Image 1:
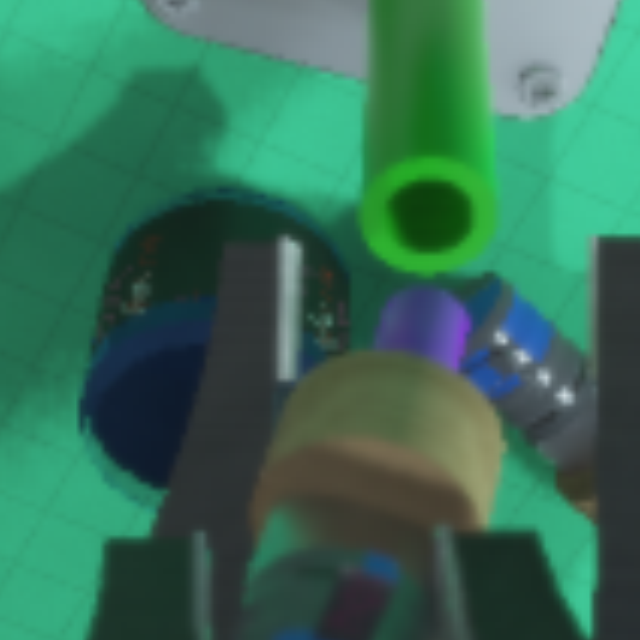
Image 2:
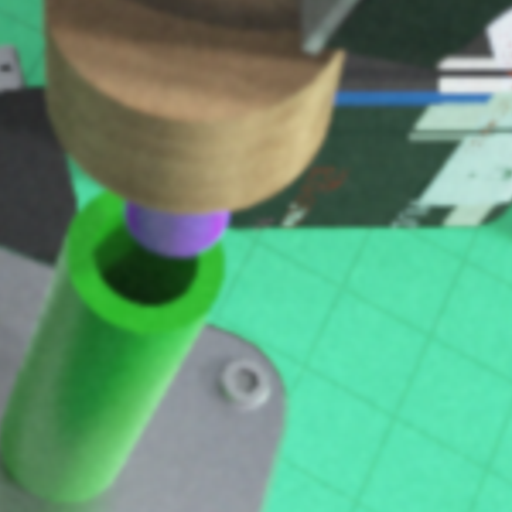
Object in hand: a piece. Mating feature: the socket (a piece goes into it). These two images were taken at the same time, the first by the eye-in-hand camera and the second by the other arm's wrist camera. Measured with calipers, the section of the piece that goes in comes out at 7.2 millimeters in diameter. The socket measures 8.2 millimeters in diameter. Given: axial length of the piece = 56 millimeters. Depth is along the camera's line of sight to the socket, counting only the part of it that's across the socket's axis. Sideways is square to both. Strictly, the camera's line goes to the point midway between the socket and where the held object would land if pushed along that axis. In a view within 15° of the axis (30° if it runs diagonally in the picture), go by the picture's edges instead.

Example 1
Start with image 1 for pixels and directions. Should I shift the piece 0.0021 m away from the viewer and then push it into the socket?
No. That move goes the wrong way. Tilt the piece's tail end 9 deg to the right, pivoting on its leading end. Move the piece 0.0021 m toward the viewer. Then slide it straight in.
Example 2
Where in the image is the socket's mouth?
(429, 216)
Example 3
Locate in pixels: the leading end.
(425, 319)
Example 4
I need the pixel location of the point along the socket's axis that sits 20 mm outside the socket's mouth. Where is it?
(430, 349)
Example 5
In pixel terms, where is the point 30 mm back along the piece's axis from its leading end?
(361, 544)
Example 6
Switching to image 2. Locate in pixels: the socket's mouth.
(146, 256)
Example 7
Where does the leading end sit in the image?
(175, 210)
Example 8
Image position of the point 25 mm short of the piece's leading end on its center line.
(193, 16)
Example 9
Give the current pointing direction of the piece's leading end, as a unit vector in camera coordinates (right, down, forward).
[0.07, 0.56, 0.82]
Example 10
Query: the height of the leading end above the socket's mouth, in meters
0.0127 m
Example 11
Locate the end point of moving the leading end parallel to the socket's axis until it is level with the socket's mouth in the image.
(142, 282)
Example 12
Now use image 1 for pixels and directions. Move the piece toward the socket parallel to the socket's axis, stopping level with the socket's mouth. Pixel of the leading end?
(425, 236)
